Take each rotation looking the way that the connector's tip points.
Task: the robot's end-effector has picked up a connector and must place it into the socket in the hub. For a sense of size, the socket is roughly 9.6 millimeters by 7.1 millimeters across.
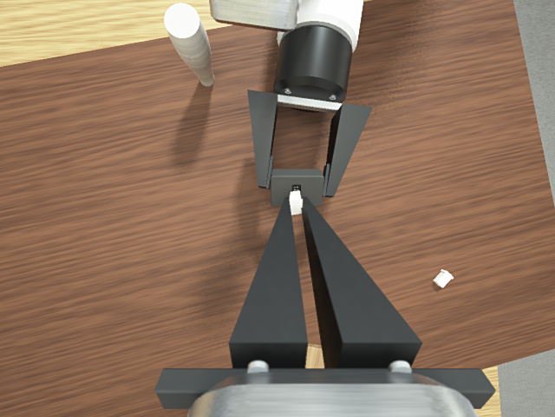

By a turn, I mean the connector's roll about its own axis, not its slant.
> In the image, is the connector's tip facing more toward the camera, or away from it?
away
